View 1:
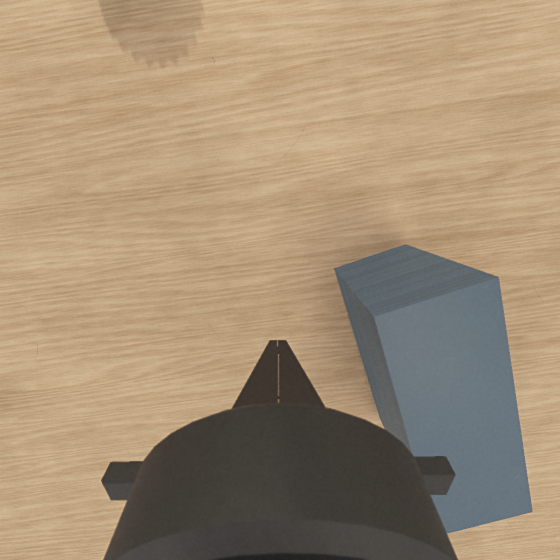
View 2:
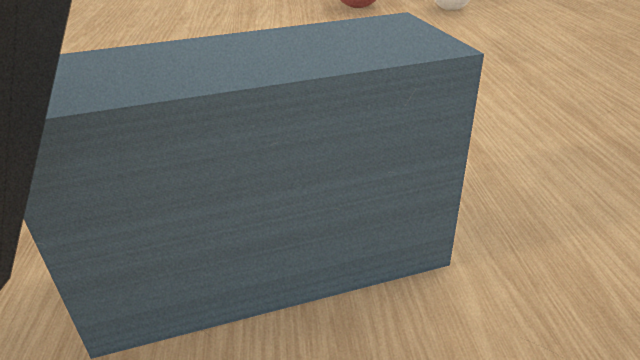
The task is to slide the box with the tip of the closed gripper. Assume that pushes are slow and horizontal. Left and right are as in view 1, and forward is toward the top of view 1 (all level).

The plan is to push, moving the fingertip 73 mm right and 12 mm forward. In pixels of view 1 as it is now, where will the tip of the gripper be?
[434, 321]

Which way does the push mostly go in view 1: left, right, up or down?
right

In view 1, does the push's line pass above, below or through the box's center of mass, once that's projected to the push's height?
Above it

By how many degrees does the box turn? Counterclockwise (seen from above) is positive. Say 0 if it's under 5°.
-21

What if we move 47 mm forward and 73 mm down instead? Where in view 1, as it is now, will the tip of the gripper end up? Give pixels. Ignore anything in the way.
[277, 229]

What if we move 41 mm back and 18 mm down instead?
[277, 393]
